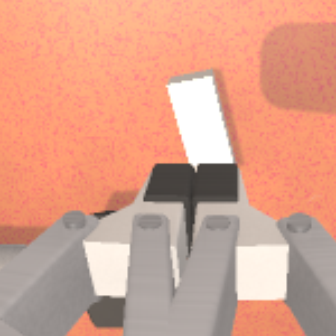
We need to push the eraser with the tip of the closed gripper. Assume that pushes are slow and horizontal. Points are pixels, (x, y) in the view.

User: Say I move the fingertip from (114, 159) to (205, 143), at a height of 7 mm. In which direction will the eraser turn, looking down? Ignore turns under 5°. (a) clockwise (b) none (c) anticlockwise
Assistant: c
